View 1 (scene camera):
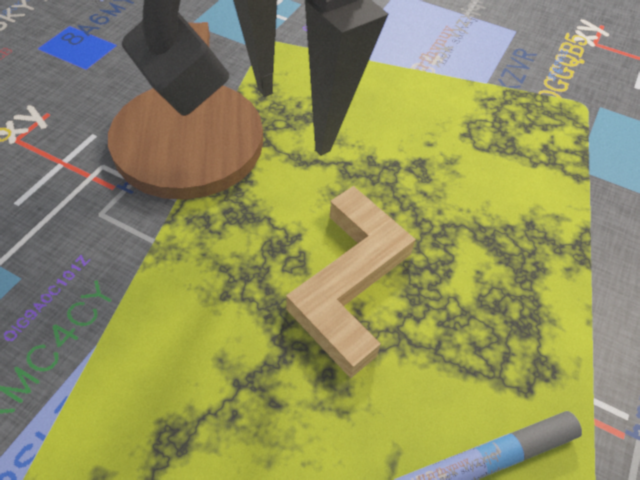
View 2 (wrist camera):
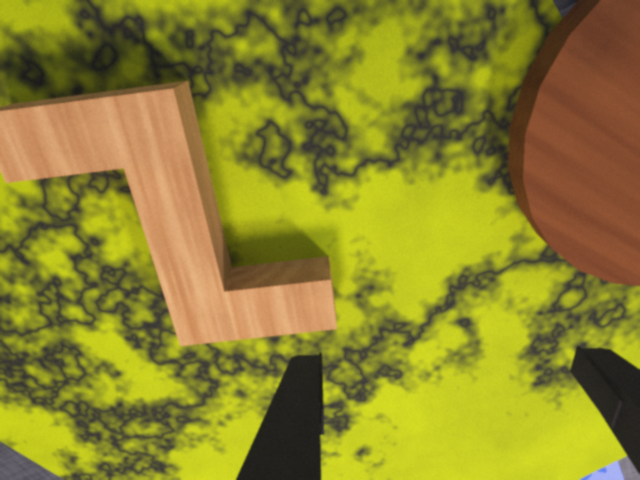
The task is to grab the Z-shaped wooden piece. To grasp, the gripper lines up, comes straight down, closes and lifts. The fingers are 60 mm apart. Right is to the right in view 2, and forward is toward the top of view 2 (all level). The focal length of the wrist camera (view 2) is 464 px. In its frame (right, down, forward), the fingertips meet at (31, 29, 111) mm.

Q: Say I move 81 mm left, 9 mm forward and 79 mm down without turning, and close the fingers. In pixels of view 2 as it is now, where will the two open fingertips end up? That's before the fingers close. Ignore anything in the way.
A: (106, 206) and (263, 203)

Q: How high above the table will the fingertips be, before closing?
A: 7 mm

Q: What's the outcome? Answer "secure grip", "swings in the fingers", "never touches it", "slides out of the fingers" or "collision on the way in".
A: secure grip

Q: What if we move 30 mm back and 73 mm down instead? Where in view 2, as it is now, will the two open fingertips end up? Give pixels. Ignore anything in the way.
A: (318, 301) and (465, 298)

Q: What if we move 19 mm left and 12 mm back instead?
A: (246, 404) and (485, 398)

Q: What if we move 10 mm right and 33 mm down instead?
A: (352, 291) and (550, 286)

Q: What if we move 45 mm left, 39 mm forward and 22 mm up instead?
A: (38, 266) and (417, 257)

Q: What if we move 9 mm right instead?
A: (360, 365) and (611, 359)

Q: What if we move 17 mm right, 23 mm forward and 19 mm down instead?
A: (388, 243) and (623, 238)
